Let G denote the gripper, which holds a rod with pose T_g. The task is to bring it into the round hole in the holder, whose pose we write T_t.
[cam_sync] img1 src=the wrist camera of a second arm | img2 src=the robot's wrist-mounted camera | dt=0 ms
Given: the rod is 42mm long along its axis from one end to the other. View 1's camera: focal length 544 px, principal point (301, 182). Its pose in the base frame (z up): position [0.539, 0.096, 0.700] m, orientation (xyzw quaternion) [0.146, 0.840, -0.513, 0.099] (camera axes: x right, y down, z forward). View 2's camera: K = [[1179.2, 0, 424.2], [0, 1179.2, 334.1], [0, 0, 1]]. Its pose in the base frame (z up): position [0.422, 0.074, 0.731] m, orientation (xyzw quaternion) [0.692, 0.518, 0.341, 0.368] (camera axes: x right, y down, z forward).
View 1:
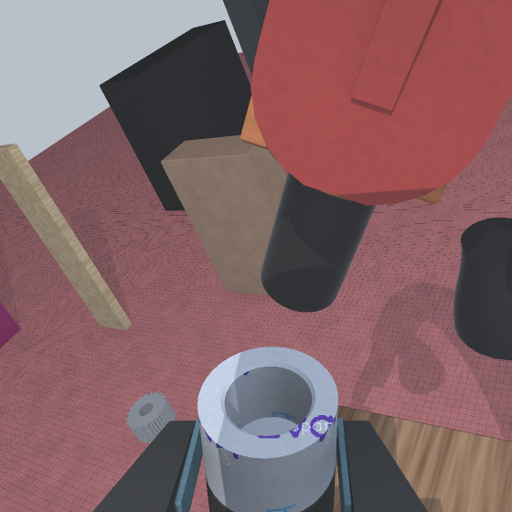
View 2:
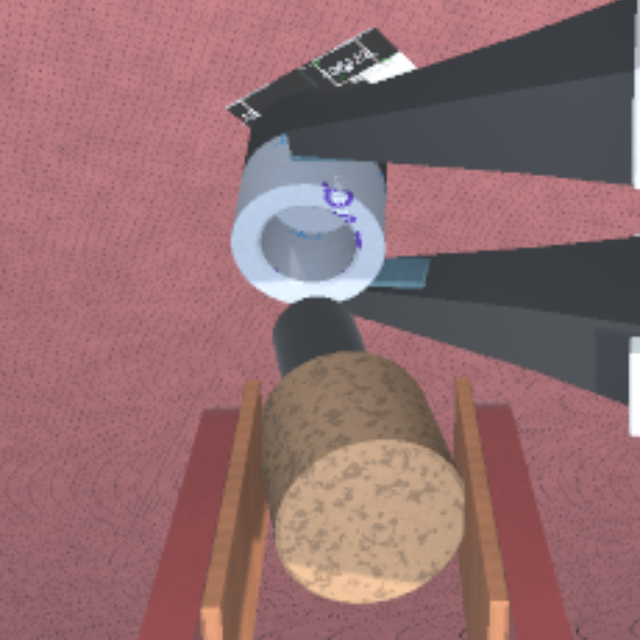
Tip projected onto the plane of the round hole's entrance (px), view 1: (298, 411)
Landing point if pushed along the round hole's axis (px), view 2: (322, 219)
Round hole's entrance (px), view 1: (268, 396)
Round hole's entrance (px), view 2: (308, 247)
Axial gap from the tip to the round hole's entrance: 23.5 mm
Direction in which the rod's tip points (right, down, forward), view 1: [-0.23, 0.75, 0.62]

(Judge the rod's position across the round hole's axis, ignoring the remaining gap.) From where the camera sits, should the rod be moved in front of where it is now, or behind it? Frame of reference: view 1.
behind

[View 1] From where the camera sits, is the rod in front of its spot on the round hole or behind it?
in front
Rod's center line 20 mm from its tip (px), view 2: (338, 409)
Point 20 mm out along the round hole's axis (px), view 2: (299, 341)
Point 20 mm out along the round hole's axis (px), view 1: (264, 293)
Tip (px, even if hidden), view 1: (298, 285)

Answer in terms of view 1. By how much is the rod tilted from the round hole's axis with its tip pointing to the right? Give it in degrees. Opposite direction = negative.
-12

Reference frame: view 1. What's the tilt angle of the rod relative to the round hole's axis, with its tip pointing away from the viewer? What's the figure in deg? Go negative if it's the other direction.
14

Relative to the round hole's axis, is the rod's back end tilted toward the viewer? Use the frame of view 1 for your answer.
Yes
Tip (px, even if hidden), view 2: (313, 330)

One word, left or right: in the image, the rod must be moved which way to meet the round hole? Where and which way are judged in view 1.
left
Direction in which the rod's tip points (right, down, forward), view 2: [-0.22, -0.45, 0.87]
